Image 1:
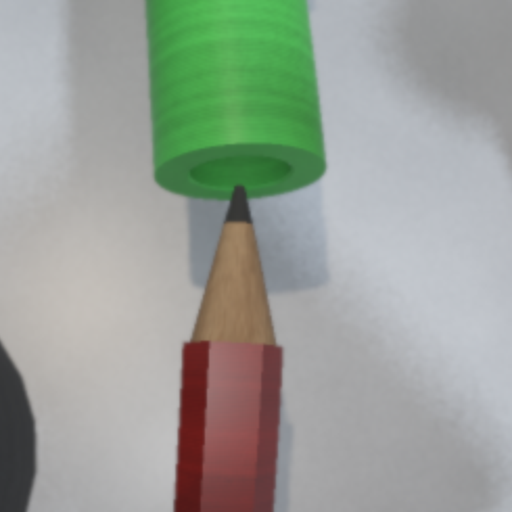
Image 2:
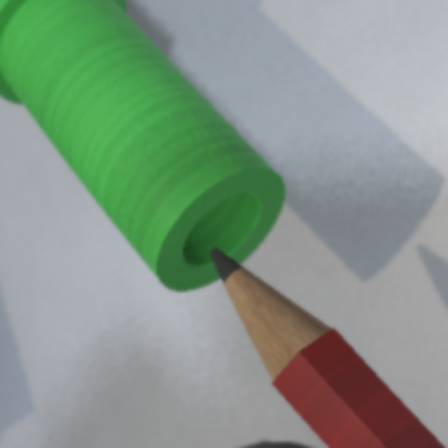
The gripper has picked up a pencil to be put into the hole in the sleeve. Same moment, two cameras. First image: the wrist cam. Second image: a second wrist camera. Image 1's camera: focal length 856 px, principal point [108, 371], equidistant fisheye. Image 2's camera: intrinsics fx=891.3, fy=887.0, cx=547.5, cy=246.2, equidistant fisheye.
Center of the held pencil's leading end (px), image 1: [239, 186]
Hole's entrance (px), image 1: [240, 174]
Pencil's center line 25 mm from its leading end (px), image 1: [227, 452]
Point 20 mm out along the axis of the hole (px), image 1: [252, 375]
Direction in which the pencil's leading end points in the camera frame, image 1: [0.05, -1.00, -0.01]
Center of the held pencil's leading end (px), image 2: [212, 250]
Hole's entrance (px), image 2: [222, 231]
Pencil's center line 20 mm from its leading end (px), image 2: [340, 397]
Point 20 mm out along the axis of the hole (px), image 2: [344, 363]
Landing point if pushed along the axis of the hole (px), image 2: [199, 235]
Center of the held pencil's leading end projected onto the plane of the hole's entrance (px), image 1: [237, 162]
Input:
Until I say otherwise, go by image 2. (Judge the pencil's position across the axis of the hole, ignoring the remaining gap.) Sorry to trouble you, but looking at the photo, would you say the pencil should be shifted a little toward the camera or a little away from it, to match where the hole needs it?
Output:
away
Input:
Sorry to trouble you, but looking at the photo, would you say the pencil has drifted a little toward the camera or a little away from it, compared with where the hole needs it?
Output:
toward
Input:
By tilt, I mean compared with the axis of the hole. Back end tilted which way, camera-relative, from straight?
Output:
Away from the camera.
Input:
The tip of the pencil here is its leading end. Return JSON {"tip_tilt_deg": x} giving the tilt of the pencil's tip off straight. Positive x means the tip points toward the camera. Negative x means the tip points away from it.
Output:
{"tip_tilt_deg": 7.8}
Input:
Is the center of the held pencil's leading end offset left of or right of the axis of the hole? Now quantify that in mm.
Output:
Left, 2.1 mm
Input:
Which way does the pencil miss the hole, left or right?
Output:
left
